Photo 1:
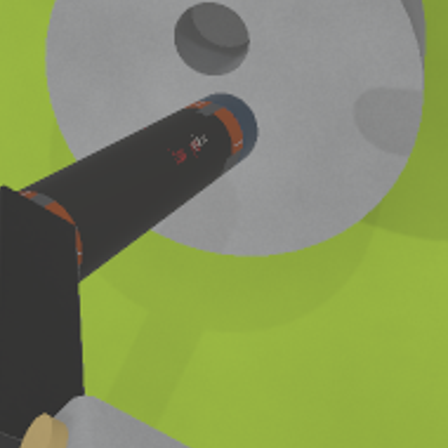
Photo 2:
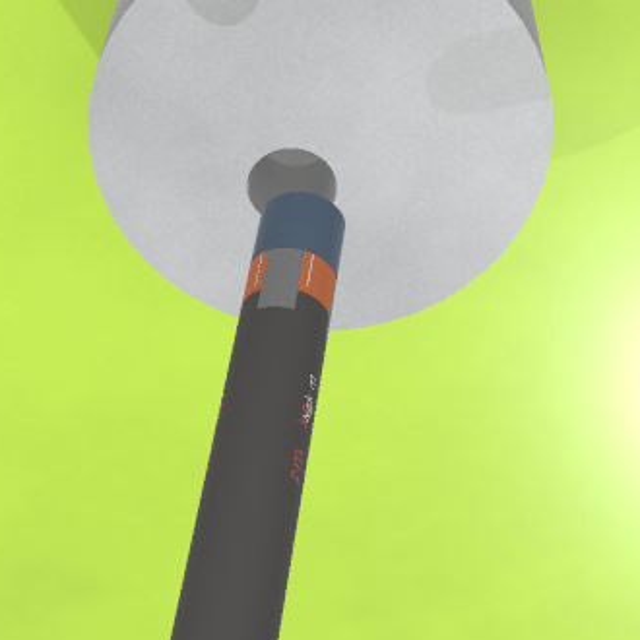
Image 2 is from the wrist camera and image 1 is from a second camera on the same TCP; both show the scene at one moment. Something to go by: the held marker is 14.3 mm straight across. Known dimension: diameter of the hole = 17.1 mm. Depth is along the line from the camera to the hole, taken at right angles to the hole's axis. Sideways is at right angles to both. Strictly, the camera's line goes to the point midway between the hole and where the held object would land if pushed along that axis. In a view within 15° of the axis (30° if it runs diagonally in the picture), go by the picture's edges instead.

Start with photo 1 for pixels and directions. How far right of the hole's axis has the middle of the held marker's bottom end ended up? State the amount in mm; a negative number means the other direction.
10.8
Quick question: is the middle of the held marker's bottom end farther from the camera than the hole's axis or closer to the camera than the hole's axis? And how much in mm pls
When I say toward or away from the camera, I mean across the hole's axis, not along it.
5.5 mm farther
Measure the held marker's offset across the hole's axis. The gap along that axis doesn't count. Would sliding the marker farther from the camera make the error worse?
Yes
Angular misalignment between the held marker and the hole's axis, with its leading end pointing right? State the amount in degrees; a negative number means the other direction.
10
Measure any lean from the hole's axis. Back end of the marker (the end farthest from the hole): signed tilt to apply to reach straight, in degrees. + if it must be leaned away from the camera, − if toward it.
8°
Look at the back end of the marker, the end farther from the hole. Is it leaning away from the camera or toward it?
Toward it
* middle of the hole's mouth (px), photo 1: [211, 39]
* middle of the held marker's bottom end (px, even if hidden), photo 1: [224, 127]
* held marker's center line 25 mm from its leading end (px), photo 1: [189, 149]
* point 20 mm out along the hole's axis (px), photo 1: [194, 68]
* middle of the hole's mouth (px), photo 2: [291, 187]
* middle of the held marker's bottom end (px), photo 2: [303, 218]
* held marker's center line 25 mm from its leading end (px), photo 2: [281, 334]
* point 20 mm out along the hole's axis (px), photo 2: [287, 250]
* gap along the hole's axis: 27.1 mm
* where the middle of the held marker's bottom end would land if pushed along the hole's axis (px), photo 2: [308, 132]
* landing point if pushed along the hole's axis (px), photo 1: [244, 82]
